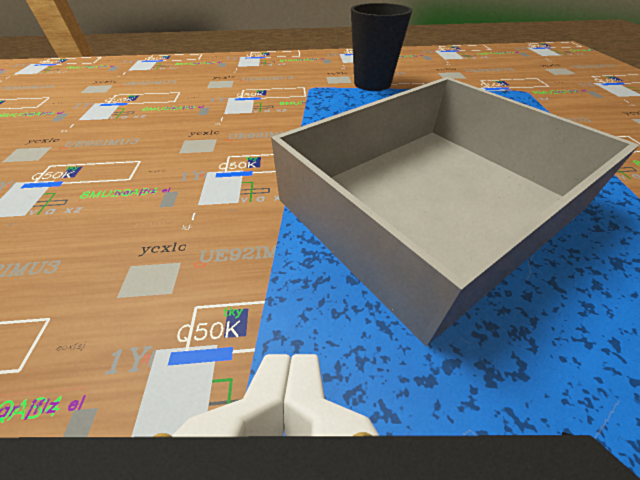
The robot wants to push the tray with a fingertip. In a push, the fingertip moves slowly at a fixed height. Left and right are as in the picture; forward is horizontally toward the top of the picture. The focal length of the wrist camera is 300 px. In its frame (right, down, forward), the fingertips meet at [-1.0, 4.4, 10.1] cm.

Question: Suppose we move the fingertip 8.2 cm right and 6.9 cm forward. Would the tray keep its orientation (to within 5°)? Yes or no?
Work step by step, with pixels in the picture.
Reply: The push goes from [291, 371] to [466, 226].
In the picture, it goes mostly right.
The center of mass is at [435, 185]. Projected to the push's height, it's at [448, 148].
The push's line passes below the center of mass.
Pushing right, below the center of mass, turns it counterclockwise.
Answer: No
